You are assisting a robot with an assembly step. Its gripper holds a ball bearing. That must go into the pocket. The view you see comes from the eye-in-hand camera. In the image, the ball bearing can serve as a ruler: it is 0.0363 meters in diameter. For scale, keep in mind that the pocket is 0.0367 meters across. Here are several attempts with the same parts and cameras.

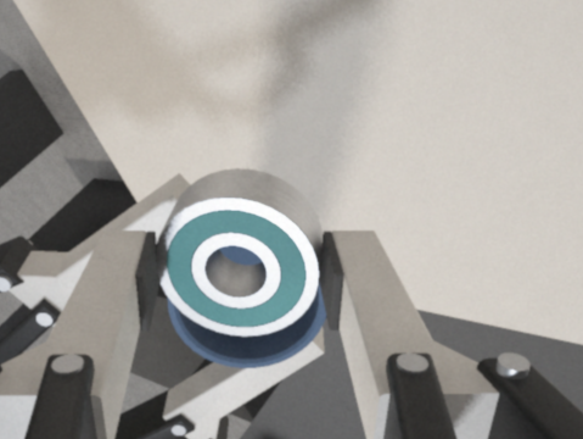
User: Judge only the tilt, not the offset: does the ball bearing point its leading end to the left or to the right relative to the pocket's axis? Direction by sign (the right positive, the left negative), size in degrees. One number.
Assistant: 10

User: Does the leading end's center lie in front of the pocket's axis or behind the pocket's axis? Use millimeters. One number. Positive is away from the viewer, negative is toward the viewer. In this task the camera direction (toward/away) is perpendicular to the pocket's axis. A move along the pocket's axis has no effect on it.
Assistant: -21.5

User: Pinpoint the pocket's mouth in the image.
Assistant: (248, 304)

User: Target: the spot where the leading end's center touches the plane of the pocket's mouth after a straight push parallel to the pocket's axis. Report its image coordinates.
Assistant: (245, 228)

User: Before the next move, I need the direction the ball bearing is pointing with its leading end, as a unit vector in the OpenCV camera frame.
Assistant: [0.16, -0.60, 0.79]

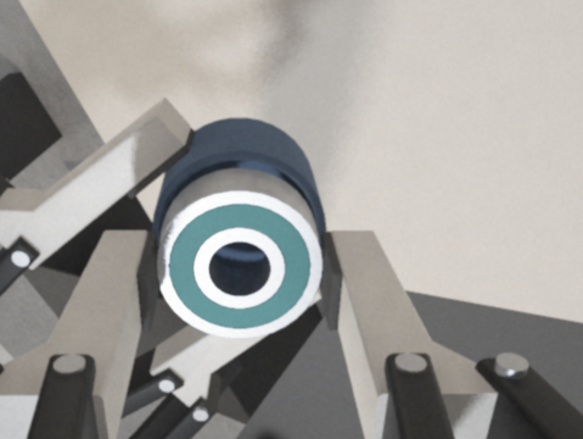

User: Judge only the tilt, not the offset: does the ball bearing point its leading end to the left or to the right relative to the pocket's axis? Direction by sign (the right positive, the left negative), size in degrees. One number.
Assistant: 0

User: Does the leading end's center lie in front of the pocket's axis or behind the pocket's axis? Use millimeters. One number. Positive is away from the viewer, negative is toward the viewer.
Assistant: 0.0

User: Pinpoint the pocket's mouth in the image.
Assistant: (239, 235)

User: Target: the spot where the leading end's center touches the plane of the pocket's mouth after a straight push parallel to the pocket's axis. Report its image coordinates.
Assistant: (239, 235)

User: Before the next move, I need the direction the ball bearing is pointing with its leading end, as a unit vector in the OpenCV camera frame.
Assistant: [-0.01, -0.52, 0.86]

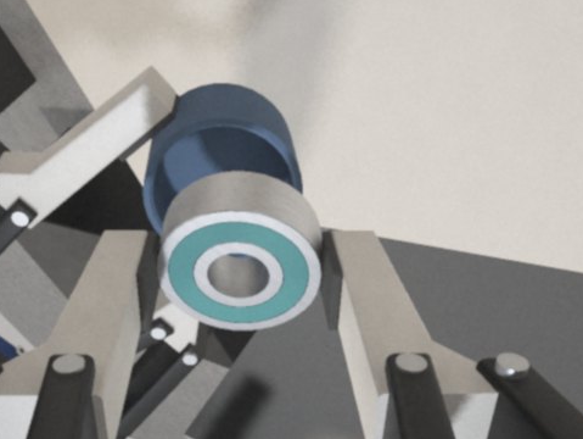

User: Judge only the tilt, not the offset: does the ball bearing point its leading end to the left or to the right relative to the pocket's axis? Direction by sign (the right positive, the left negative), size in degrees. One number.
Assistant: 6

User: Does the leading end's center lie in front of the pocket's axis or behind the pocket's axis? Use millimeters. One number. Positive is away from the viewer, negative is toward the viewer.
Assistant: -0.7

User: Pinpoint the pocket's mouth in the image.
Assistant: (223, 195)

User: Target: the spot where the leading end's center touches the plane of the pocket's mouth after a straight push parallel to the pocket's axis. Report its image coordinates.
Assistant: (238, 192)

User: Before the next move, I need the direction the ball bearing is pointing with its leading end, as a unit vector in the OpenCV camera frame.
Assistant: [0.06, -0.73, 0.69]

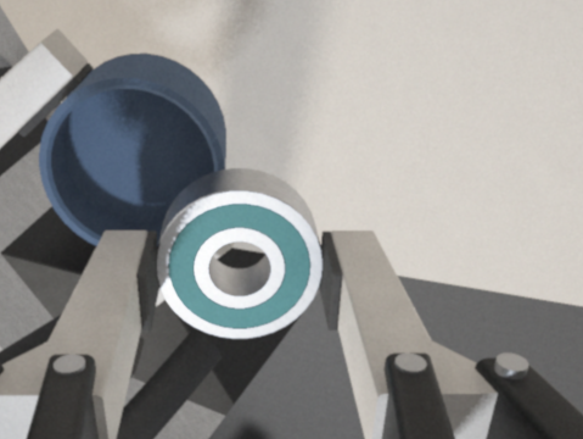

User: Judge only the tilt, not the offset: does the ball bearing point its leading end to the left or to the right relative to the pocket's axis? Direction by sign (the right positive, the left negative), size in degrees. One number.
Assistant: 0

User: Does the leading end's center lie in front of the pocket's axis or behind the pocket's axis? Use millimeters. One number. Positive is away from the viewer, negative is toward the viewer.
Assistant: 10.8

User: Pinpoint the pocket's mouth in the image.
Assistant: (132, 173)

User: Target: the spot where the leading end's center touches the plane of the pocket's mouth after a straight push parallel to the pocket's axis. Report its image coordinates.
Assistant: (239, 236)

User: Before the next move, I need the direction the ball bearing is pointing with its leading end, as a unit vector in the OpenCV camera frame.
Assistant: [-0.01, -0.52, 0.86]

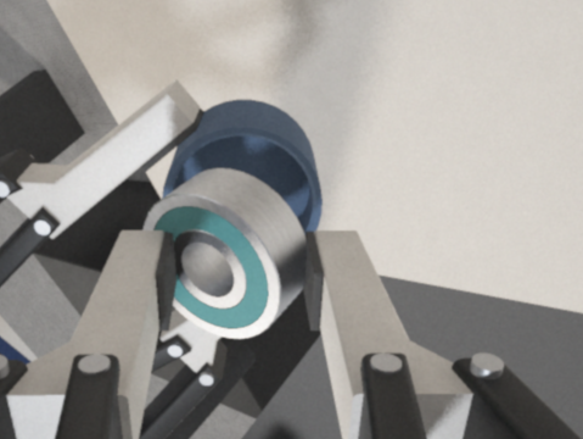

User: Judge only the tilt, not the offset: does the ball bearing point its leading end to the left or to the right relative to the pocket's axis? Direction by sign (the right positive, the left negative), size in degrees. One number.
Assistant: 30

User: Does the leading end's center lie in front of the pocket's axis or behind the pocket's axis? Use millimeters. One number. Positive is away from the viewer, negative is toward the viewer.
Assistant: -0.2

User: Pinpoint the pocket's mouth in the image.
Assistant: (242, 206)

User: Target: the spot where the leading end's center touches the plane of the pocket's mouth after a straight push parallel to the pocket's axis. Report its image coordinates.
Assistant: (242, 206)

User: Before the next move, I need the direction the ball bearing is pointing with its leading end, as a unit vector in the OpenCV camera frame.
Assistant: [0.53, -0.53, 0.67]

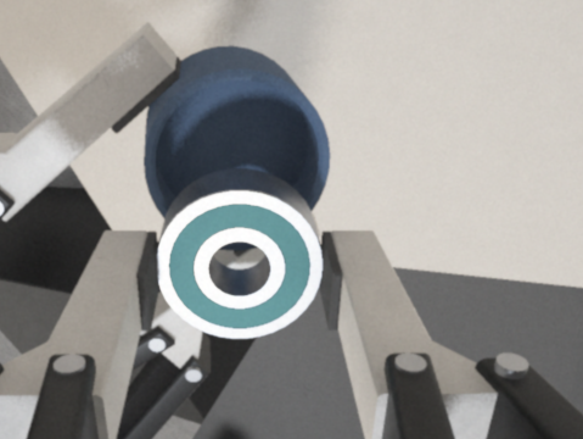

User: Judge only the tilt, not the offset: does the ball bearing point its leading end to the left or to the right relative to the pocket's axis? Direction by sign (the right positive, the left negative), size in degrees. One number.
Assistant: 6

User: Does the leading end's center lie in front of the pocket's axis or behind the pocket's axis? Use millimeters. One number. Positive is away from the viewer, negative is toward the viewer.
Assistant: 17.2

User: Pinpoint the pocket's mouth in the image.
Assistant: (238, 166)

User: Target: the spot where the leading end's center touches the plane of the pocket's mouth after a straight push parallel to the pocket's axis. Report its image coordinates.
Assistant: (238, 239)

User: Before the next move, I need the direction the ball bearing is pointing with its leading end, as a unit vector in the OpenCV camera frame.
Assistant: [-0.01, -0.52, 0.86]

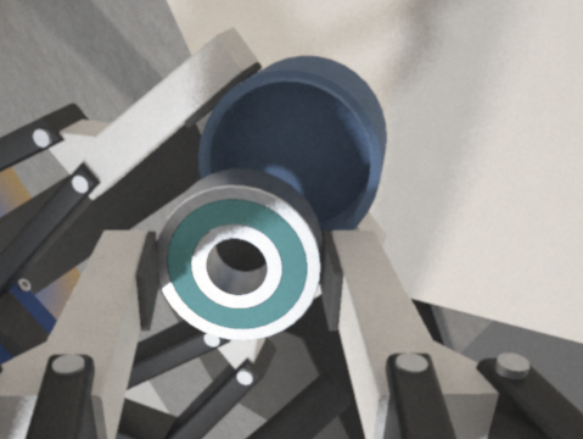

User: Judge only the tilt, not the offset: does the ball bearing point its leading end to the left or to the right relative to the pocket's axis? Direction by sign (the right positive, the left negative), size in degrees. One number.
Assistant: -6

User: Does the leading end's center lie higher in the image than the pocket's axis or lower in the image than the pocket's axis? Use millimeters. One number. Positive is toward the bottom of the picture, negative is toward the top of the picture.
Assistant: 17.8

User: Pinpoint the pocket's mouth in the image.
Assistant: (287, 167)

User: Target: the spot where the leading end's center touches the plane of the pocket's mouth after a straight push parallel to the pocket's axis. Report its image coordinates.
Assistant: (248, 238)

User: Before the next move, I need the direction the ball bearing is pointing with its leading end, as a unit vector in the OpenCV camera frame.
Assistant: [0.13, -0.45, 0.88]

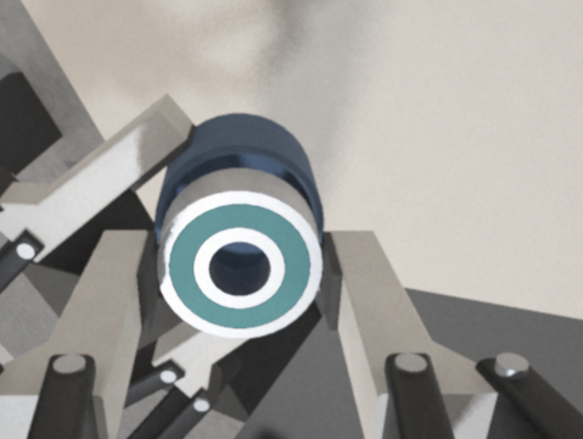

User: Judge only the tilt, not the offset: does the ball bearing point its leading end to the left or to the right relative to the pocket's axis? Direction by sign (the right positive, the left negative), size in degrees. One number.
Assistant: 0

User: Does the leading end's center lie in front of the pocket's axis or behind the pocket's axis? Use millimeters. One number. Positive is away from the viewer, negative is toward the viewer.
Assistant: -0.1

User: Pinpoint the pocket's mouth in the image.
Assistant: (239, 228)

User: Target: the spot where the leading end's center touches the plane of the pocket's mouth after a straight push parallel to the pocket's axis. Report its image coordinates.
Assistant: (239, 227)

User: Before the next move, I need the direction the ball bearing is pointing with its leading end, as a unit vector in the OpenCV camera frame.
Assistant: [-0.01, -0.52, 0.86]
